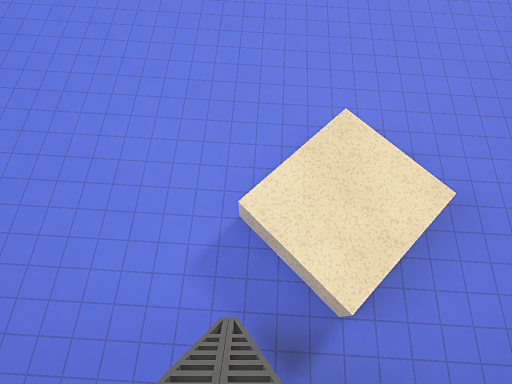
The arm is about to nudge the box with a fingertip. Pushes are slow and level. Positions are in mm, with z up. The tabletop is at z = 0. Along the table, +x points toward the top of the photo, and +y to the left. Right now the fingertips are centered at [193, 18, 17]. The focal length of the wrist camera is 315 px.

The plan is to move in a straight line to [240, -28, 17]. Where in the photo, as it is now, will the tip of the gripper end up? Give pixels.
[315, 240]

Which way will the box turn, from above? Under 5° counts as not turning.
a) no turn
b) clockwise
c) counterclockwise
a
